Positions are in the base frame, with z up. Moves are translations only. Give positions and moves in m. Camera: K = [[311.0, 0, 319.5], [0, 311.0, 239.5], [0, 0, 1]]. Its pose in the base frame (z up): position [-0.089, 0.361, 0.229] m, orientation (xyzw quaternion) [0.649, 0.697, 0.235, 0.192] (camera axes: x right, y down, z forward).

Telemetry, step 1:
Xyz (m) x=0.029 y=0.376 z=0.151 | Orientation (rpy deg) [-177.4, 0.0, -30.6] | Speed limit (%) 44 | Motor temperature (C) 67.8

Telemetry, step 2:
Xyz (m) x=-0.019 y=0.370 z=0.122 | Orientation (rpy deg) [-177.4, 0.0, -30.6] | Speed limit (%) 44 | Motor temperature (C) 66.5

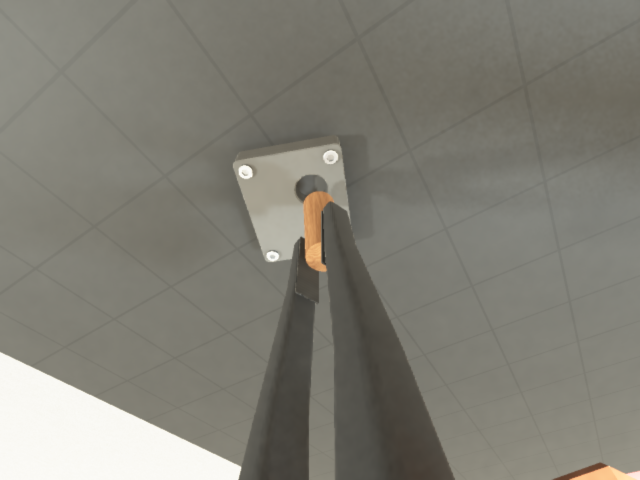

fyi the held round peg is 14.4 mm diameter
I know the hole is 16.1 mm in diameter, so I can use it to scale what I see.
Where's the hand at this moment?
x=-0.019 y=0.370 z=0.122

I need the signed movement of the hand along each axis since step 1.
x=-0.048 y=-0.006 z=-0.029

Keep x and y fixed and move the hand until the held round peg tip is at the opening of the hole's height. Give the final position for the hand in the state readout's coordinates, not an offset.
x=-0.019 y=0.370 z=0.110

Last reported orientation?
[-177.4, 0.0, -30.6]
